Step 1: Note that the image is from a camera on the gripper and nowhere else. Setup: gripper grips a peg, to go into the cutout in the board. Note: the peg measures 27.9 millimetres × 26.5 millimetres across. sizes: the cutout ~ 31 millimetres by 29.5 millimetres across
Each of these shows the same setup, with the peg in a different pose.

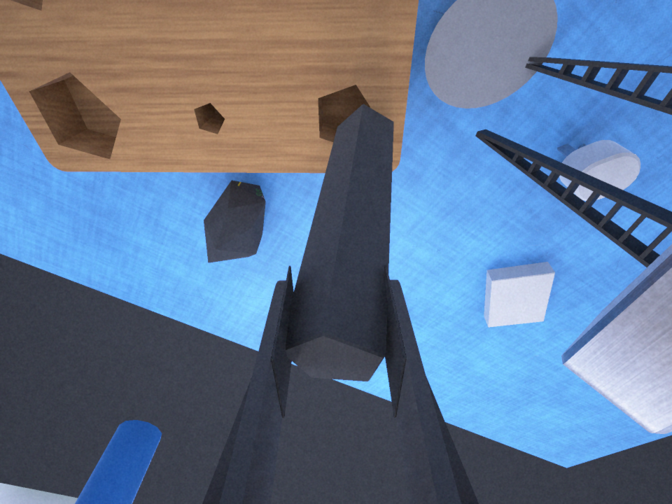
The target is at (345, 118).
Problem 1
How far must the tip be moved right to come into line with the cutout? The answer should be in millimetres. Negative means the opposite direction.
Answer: -10
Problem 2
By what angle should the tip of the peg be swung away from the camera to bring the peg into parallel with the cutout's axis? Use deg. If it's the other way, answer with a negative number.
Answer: 9
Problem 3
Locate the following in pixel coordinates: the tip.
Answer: (366, 132)

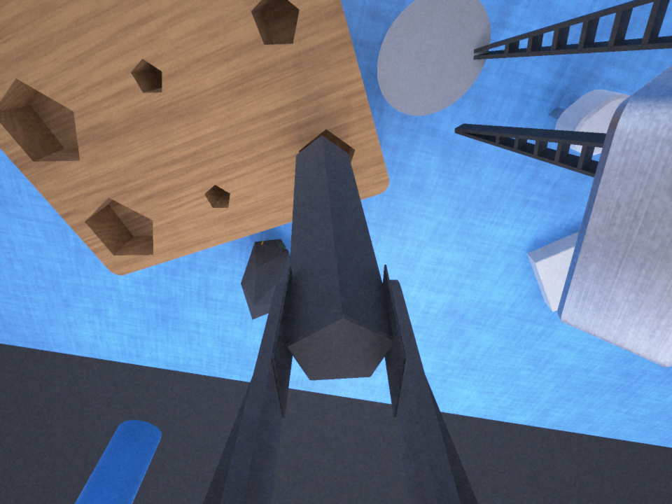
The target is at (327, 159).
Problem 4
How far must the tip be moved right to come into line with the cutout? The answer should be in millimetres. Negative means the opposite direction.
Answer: 2
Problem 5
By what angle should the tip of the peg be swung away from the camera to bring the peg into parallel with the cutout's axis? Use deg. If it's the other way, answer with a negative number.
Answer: 4
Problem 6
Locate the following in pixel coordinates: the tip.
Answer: (322, 162)

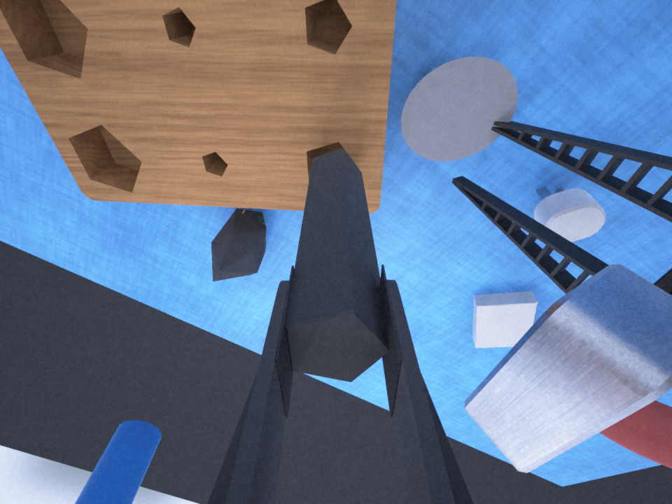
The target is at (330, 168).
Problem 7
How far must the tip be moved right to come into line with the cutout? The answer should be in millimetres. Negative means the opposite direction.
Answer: -3
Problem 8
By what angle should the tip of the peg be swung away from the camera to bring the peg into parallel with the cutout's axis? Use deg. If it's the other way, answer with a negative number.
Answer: -6
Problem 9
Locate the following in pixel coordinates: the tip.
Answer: (335, 172)

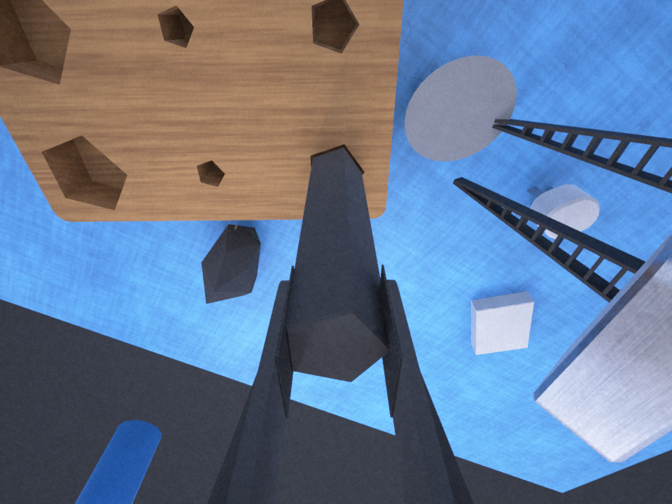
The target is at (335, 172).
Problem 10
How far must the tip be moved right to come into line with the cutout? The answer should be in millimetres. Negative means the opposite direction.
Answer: 0
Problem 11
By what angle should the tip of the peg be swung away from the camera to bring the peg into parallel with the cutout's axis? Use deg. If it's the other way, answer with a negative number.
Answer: 0
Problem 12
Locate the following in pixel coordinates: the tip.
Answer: (335, 172)

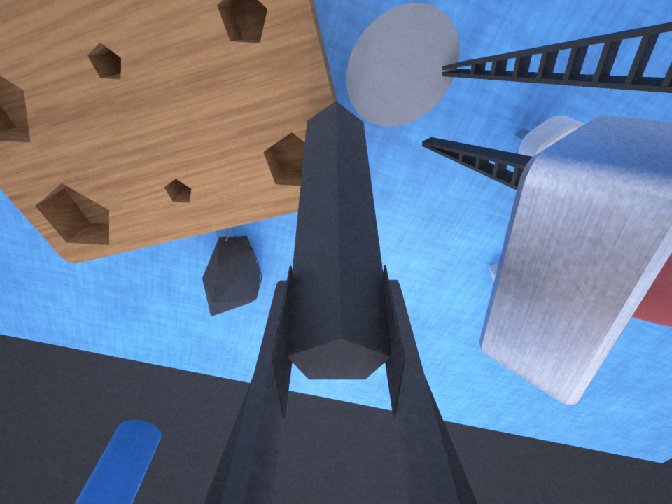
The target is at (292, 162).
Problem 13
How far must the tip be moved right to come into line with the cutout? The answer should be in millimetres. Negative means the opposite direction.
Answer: -19
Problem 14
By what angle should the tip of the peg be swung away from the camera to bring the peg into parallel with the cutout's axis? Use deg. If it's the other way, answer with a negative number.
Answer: 14
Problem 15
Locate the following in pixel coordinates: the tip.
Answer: (335, 129)

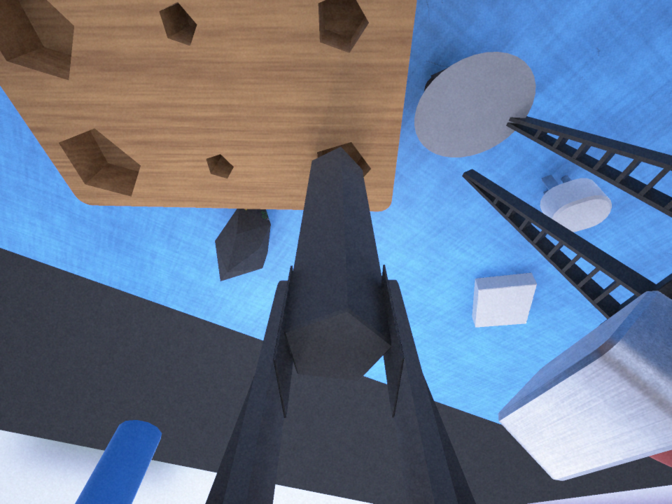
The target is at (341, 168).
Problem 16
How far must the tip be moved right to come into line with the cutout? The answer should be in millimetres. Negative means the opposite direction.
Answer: 3
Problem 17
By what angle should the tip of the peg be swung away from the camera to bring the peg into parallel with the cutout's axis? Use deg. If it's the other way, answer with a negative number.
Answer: -10
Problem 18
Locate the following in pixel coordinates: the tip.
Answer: (335, 172)

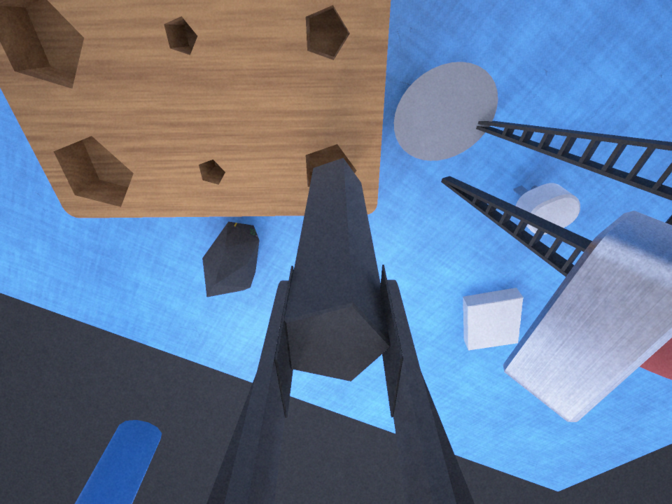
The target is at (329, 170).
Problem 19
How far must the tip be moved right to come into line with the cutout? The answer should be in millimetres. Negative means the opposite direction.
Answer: -4
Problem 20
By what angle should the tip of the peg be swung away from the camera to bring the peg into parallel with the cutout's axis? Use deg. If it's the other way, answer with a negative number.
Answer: -2
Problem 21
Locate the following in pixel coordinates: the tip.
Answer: (335, 182)

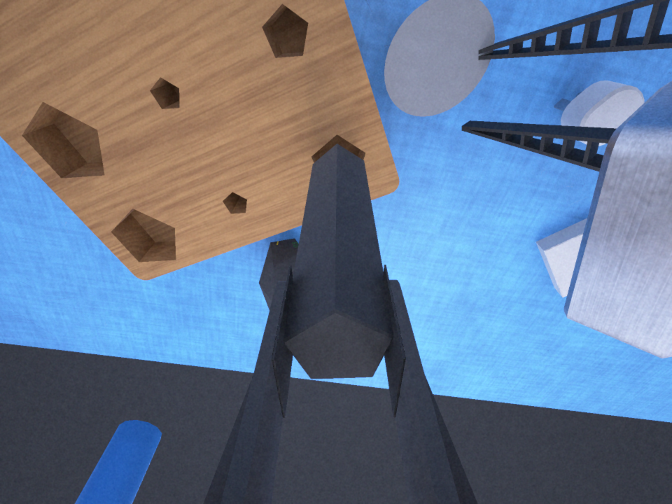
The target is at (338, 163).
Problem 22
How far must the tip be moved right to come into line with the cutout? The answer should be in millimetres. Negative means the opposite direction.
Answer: 0
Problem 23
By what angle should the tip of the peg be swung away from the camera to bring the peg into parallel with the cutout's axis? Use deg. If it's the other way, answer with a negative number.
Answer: 1
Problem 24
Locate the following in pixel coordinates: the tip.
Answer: (338, 170)
